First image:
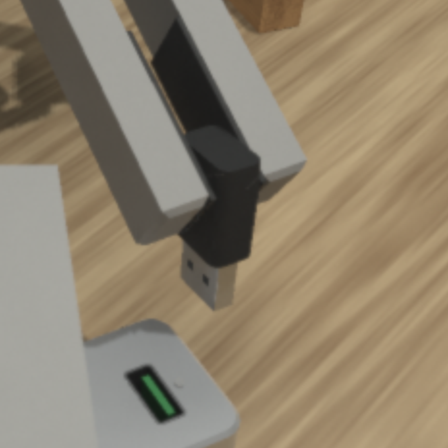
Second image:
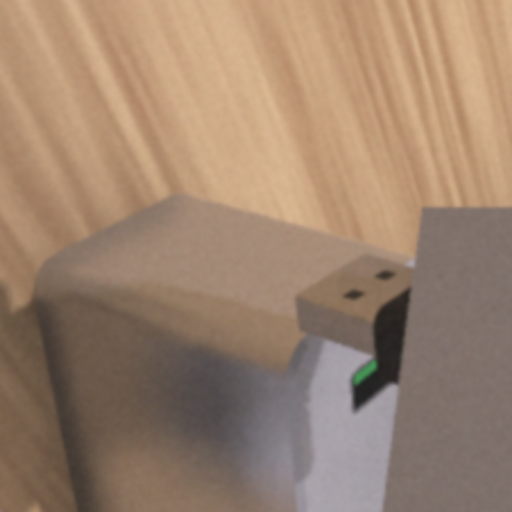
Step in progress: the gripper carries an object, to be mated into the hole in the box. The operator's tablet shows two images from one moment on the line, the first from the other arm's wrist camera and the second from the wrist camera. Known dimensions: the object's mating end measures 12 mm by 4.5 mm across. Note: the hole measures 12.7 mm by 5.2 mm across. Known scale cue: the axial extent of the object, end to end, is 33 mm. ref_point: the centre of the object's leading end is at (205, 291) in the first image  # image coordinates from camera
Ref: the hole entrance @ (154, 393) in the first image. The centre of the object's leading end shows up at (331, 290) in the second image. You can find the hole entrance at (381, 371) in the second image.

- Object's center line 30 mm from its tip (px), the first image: (219, 161)
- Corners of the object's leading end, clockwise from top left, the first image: (179, 277), (198, 270), (233, 305), (213, 312)
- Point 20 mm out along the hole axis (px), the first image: (160, 319)
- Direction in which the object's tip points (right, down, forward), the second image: [-0.84, -0.26, 0.48]
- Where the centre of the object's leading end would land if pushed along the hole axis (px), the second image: (300, 281)
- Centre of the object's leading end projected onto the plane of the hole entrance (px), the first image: (203, 306)

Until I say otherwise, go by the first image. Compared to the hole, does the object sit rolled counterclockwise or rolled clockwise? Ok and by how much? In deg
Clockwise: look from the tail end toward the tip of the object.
Counterclockwise, 0.9 deg

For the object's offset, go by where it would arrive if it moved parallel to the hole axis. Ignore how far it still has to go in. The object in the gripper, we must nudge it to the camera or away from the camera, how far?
To the camera, 24 mm.

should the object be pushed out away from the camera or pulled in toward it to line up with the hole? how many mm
pulled in toward the camera, 24 mm

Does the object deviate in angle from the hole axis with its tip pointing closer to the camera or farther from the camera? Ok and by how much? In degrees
Closer, 4.8 deg

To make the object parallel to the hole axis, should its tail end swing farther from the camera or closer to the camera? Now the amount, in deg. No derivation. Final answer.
Closer, 4.8 deg

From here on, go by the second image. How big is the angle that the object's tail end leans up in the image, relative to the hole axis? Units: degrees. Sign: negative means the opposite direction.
-1.1
